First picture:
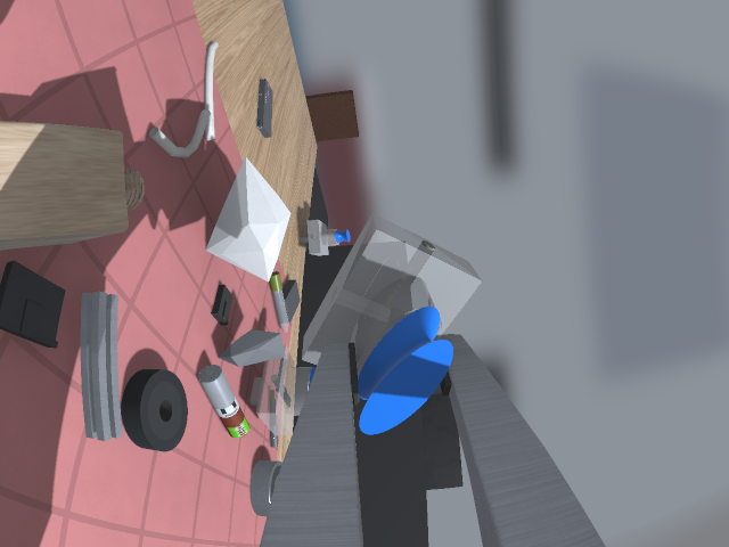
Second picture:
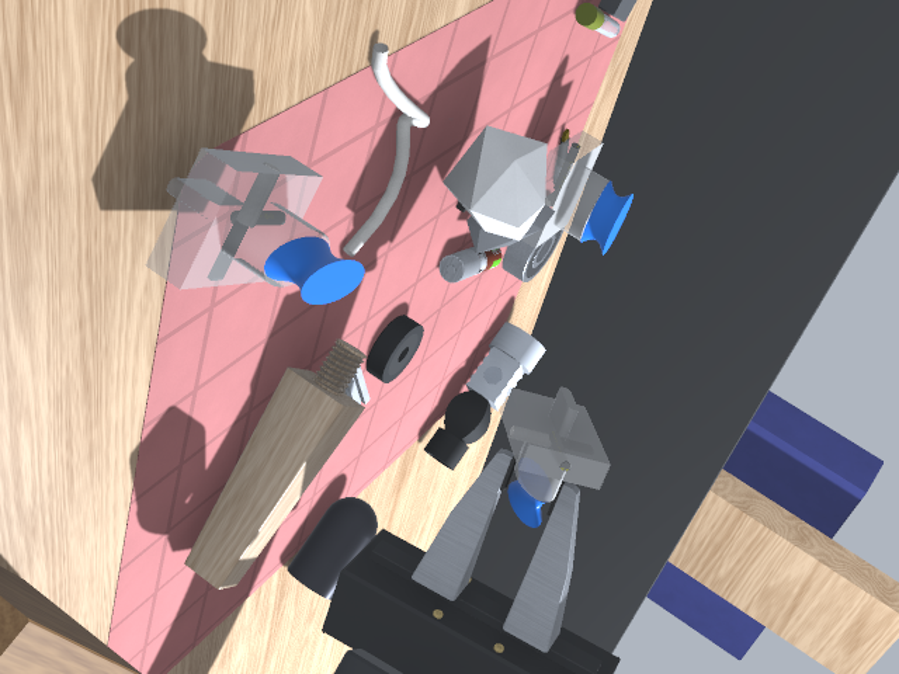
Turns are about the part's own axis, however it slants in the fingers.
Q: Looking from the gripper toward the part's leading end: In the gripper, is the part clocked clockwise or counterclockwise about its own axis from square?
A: Clockwise
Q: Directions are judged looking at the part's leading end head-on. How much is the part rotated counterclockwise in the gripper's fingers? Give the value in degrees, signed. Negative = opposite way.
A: 31
